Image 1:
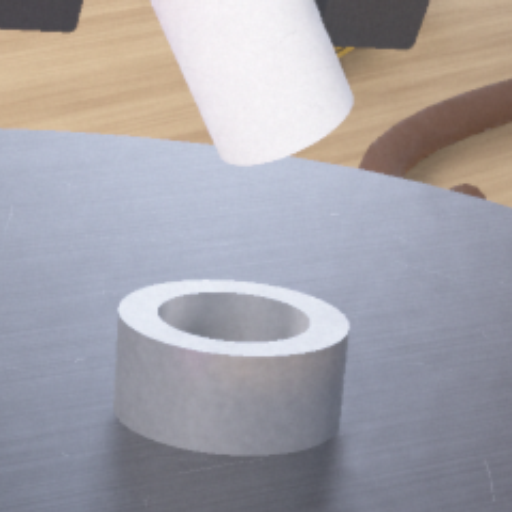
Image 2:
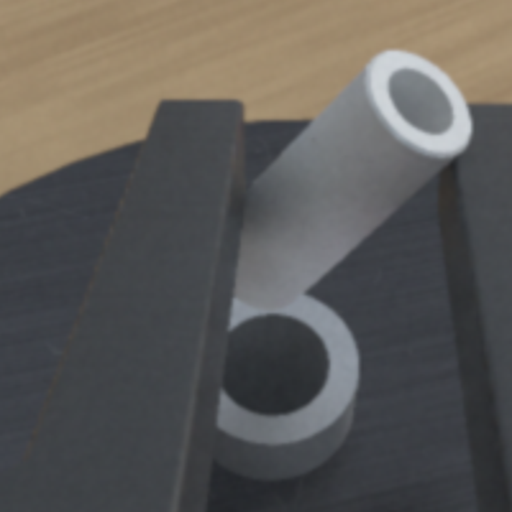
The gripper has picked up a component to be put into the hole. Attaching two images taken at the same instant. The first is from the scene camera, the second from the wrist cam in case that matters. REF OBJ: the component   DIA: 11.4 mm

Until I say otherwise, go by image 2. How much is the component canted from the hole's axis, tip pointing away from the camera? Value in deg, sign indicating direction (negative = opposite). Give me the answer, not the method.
0.4
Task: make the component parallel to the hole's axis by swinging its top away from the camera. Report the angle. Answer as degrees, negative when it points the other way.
0.4
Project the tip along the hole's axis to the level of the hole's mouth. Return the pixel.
[254, 342]
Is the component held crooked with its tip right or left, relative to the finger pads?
Left
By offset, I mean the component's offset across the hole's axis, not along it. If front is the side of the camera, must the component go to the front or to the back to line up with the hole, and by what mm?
To the front, 2.5 mm.
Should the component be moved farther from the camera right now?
No
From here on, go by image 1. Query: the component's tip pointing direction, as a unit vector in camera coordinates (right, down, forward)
[0.37, 0.72, 0.58]
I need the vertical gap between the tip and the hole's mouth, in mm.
16.4
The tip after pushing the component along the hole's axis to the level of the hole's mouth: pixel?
[268, 325]
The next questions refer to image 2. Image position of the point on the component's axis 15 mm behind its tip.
[333, 185]
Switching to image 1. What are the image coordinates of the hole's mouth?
[234, 316]
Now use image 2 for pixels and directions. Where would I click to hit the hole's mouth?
[272, 363]
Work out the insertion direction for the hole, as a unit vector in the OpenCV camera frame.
[-0.06, 0.70, 0.71]
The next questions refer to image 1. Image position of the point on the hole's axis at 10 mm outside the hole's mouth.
[243, 196]
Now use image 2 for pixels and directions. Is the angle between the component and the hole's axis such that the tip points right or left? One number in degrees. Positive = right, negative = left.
-28.5
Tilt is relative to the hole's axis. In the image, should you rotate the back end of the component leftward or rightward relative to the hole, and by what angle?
Leftward, 28.5°
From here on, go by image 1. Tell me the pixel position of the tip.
[285, 124]
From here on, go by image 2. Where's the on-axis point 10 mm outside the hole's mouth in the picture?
[275, 314]
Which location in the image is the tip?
[256, 259]
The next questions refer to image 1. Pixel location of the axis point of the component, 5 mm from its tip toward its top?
[261, 68]
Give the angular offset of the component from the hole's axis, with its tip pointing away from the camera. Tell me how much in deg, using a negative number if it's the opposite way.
11.1
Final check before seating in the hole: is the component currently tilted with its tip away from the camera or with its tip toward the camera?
It is tilted with its tip 11.1° away from the camera.
